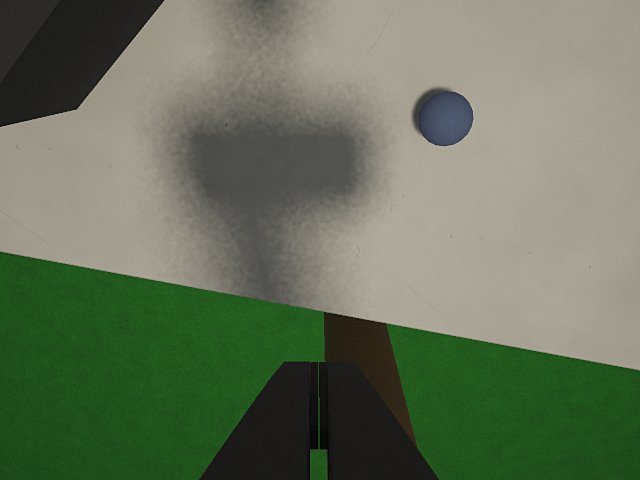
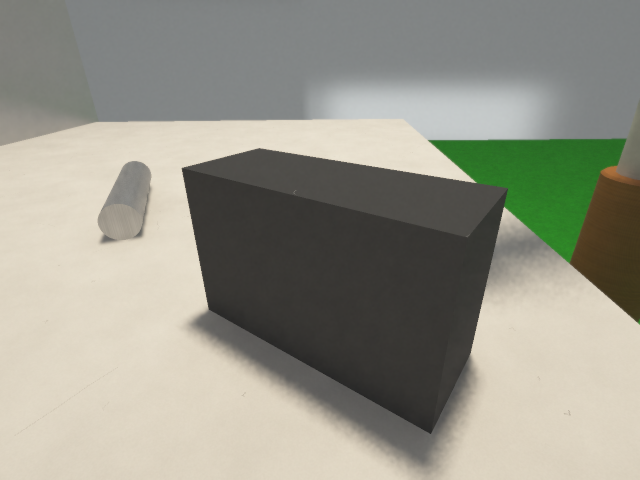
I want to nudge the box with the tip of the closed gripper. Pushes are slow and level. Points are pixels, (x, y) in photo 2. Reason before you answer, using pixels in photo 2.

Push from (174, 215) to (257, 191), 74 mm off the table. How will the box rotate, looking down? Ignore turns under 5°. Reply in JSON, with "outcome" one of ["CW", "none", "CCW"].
Center of mass: (327, 261)
Looking along the push, its line passes 54 mm left of the center of mass.
Pushing on the left turns it clockwise.
Answer: {"outcome": "CW"}
